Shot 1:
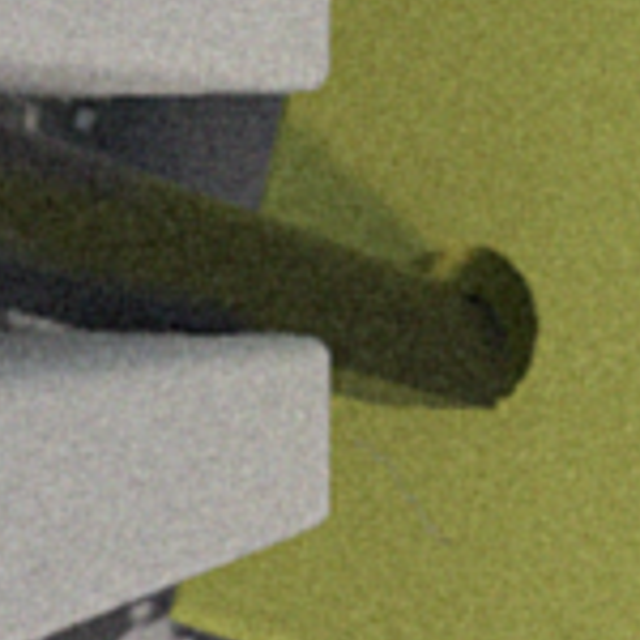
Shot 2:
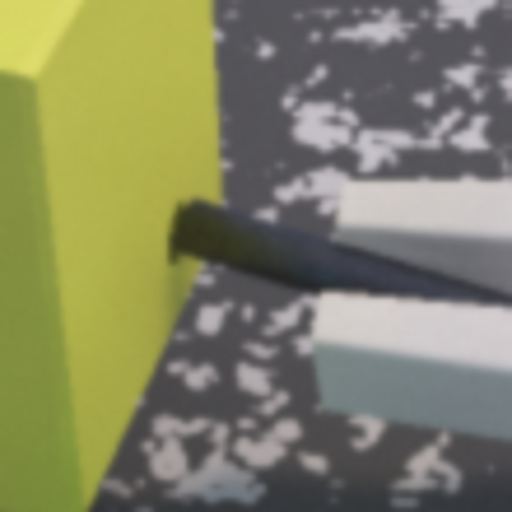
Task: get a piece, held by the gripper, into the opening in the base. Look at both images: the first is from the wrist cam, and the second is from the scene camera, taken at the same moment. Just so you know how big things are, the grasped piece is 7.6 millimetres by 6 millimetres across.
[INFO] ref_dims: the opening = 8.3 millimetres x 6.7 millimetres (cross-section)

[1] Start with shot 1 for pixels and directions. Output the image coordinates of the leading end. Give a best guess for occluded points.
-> [441, 363]
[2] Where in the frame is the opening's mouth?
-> [458, 328]
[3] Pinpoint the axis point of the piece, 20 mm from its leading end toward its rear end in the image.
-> [182, 285]
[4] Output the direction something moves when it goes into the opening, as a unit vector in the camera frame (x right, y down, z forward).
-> [0.39, 0.09, 0.91]
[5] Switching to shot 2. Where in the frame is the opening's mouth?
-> [178, 232]
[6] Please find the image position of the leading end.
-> [188, 224]
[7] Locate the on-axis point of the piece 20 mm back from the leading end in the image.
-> [338, 271]
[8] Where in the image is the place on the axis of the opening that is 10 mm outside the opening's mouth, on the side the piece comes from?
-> [256, 245]
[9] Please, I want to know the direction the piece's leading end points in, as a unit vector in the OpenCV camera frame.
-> [-0.93, -0.28, 0.24]
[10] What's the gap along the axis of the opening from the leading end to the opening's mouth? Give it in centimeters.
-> 0.06 cm
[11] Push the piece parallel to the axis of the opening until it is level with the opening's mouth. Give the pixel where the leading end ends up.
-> [183, 223]
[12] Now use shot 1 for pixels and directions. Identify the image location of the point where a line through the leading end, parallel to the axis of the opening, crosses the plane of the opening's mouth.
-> [448, 364]
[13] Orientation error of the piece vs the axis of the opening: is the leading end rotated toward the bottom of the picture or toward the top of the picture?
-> Down
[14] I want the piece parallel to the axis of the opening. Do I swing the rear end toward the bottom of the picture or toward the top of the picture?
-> Down
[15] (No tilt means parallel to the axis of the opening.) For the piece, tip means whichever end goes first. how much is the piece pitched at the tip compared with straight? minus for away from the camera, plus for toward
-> +2.7°
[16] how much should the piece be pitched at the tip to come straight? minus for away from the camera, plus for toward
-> -2.7°
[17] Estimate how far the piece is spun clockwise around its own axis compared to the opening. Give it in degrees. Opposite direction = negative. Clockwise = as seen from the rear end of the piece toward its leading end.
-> -11.3
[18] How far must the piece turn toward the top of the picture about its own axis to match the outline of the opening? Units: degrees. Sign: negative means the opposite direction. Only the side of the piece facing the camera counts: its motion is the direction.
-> -11.3
